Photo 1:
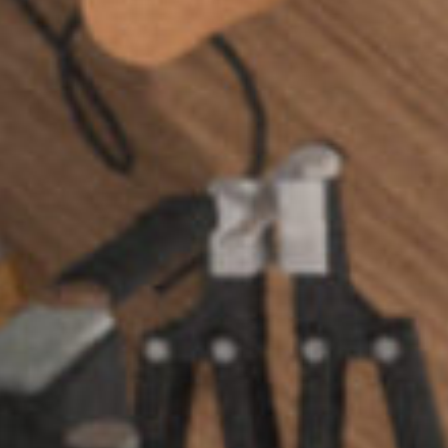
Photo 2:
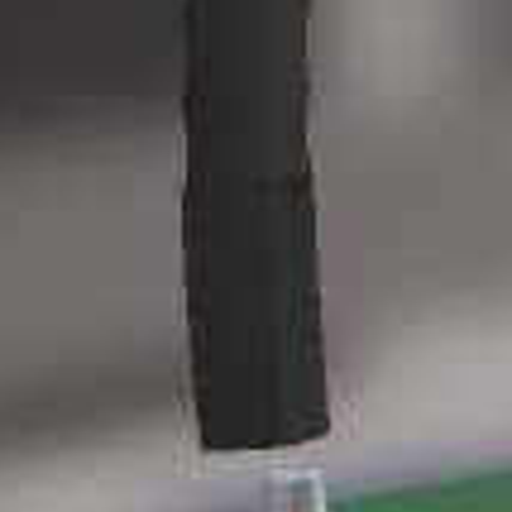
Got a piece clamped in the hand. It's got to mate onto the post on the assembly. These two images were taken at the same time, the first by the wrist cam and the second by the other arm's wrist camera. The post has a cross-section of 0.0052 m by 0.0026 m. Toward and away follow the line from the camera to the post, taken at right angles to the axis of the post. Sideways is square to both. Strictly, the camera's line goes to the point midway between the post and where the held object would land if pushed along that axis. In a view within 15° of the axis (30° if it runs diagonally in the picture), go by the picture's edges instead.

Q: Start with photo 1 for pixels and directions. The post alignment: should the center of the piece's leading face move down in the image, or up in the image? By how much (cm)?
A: 0.59 cm down
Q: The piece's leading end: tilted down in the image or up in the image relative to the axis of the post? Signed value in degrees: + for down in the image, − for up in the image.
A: 0
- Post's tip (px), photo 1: [232, 241]
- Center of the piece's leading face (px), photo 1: [194, 211]
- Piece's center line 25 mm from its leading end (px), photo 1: [153, 241]
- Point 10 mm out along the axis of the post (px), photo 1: [219, 254]
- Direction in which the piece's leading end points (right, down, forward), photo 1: [0.04, -0.12, 0.99]
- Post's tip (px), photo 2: [292, 469]
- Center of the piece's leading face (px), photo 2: [265, 444]
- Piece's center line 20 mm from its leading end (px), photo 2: [247, 200]
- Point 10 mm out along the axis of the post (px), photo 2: [280, 338]
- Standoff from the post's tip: 0.13 cm
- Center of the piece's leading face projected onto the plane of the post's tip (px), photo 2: [267, 459]
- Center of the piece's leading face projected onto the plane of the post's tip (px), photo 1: [196, 209]
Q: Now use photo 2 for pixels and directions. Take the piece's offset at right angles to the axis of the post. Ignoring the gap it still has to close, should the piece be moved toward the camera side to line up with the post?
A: Yes
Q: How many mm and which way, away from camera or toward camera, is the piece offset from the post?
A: 8.7 mm away from the camera.
